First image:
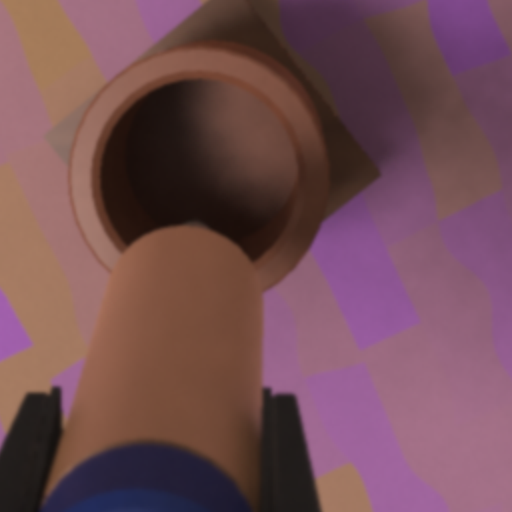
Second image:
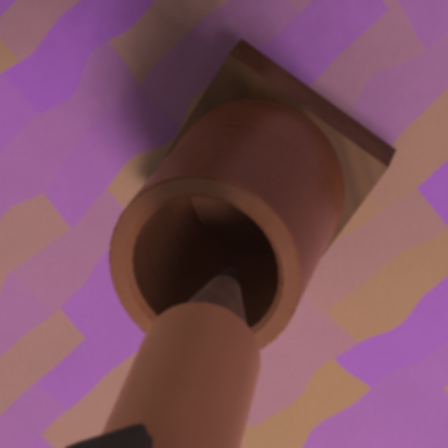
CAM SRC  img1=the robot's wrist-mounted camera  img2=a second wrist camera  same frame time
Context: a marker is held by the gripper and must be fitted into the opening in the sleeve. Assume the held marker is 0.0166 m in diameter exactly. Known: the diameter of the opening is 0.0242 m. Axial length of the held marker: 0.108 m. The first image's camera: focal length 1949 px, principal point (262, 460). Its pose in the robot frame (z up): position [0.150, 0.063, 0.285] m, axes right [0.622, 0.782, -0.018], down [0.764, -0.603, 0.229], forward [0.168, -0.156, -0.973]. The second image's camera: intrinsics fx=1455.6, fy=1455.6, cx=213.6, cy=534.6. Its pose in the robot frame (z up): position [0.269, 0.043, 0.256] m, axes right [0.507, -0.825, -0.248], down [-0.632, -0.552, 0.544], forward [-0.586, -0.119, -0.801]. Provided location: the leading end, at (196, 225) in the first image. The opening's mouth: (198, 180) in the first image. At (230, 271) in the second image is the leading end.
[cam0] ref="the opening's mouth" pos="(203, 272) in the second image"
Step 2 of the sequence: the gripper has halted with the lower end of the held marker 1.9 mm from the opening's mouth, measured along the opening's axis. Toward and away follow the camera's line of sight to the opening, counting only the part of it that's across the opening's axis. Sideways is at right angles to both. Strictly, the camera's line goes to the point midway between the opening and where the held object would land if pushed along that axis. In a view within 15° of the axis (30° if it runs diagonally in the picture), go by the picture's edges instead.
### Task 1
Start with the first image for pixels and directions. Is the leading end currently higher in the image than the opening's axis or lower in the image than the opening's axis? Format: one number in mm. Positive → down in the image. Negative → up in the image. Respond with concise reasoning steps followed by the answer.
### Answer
Leading end at (196, 225), opening at (198, 180)
Gap along the axis ≈ 1.9 mm
Pushed straight in, it lands at (197, 223)
Its miss has a component of 43.3 px down in the image
Scale that way ≈ 8.29 px/mm
Offset = 43.3 / 8.29 = 5.2 mm
Answer: 5.2
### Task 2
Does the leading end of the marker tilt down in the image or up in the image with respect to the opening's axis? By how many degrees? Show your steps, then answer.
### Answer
Leading end at (196, 225)
50 mm back along its center line: (177, 350)
If it were straight, that would be at (169, 283)
The difference has a component of 67.2 px down in the image
At about 10.32 px/mm, that's 67.2 / 10.32 = 6.5 mm
Its tail end leans asin(6.5 / 50) = 7° that way, so its leading end points up in the image
Answer: 7° up
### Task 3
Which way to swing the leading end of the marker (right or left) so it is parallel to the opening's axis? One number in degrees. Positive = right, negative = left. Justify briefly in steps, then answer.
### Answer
Leading end at (196, 225)
50 mm back along its center line: (177, 350)
If it were straight, that would be at (169, 283)
The difference has a component of 7.0 px right
At about 10.41 px/mm, that's 7.0 / 10.41 = 0.7 mm
Its tail end leans asin(0.7 / 50) = 1° that way, so its leading end points left
Answer: 1
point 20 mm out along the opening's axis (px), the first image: (189, 196)
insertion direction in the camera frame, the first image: [0.02, -0.23, 0.97]
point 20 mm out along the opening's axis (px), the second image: (168, 326)
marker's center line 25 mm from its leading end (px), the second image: (209, 333)
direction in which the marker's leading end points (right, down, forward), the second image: [0.13, -0.51, 0.85]
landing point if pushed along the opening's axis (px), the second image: (233, 266)
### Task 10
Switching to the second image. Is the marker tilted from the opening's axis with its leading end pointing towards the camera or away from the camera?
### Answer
away
